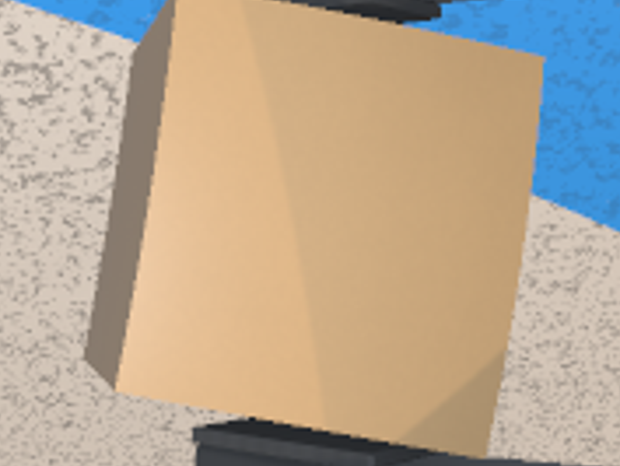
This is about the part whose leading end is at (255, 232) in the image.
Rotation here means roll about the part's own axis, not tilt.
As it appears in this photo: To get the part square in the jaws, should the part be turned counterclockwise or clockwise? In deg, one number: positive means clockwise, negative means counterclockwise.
-10
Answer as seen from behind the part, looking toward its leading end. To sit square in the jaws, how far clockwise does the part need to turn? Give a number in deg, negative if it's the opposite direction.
-10
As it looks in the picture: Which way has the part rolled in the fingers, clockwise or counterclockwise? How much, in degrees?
10 degrees clockwise
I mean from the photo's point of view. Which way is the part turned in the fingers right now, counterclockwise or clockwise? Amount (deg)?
10 degrees clockwise
